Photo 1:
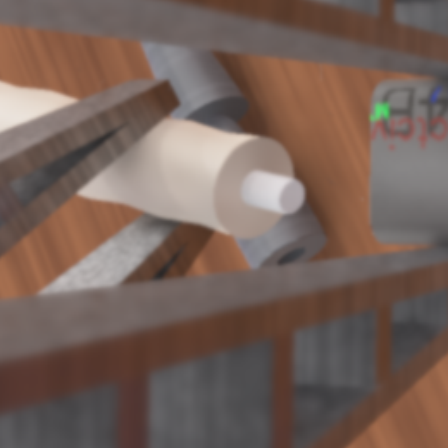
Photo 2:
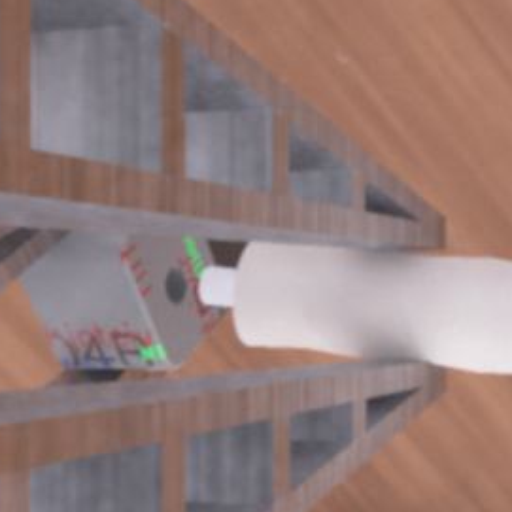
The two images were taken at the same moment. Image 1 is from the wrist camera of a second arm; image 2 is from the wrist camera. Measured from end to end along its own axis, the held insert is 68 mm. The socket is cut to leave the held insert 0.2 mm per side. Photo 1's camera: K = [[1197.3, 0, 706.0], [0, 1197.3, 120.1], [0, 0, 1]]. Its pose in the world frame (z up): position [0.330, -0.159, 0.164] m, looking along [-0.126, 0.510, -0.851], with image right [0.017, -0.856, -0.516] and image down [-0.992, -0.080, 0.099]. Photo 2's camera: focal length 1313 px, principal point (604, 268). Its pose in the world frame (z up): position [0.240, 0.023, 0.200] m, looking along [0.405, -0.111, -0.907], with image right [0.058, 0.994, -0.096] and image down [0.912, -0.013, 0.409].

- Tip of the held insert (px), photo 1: (292, 196)
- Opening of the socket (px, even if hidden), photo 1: (404, 155)
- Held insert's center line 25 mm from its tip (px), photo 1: (150, 162)
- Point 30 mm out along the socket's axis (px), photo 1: (221, 155)
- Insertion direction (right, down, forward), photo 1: [0.93, -0.01, -0.38]
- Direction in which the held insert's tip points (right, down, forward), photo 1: [0.89, 0.15, -0.42]
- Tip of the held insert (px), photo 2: (207, 284)
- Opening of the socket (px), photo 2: (177, 285)
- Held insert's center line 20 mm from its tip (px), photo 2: (370, 302)
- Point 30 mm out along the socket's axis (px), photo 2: (393, 281)
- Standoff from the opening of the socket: 10.7 mm
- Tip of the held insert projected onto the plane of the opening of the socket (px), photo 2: (129, 286)
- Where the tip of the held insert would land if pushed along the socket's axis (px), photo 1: (363, 197)

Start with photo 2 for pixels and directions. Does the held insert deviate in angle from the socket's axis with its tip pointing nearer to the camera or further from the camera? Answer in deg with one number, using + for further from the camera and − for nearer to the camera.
-8

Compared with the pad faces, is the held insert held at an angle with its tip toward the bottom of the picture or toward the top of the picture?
Up

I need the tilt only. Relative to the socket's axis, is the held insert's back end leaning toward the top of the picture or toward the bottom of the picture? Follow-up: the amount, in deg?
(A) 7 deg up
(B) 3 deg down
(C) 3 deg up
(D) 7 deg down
D

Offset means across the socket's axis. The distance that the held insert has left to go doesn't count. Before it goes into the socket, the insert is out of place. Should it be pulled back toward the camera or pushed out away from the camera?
Pushed out

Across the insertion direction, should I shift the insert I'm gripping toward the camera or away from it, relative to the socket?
I should shift it away from the camera.

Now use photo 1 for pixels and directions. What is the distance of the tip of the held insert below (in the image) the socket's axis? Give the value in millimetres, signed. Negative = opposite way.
5.2

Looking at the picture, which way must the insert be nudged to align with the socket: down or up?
Up
